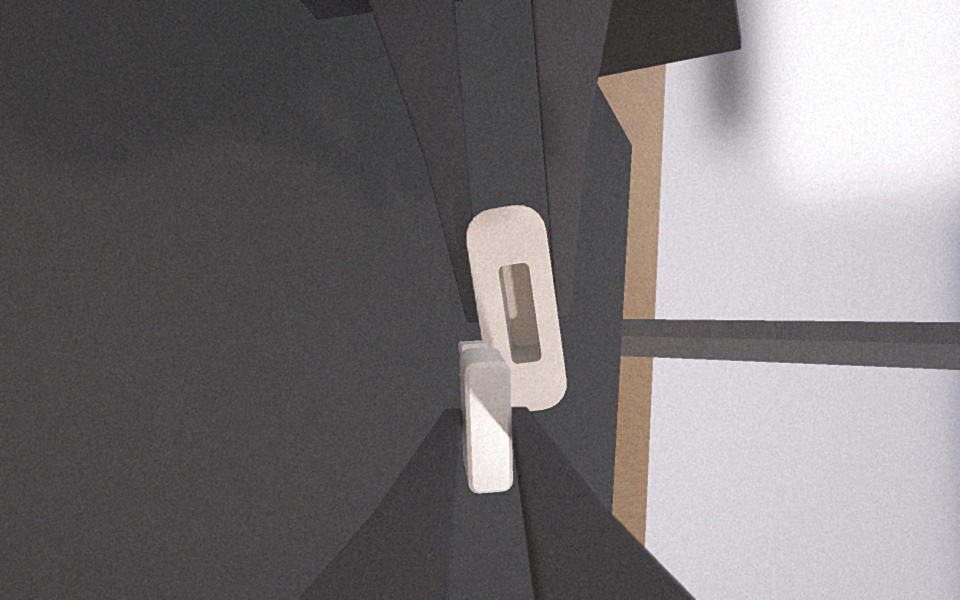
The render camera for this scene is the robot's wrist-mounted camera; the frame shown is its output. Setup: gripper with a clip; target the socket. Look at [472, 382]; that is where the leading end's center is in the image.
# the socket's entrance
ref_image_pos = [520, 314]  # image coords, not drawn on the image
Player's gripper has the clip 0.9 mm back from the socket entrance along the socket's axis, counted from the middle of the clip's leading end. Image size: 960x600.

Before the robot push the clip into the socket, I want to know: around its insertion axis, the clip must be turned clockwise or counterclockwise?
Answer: Counterclockwise

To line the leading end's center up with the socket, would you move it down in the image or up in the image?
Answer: Up

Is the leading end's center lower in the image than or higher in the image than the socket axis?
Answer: Lower
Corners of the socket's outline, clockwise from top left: [497, 266], [528, 261], [542, 360], [512, 364]
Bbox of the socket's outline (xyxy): [497, 261, 542, 364]
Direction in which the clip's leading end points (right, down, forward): [-0.12, -0.15, 0.98]
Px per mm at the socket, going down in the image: 3.3
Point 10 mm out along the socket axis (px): [519, 320]
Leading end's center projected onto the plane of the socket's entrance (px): [473, 381]
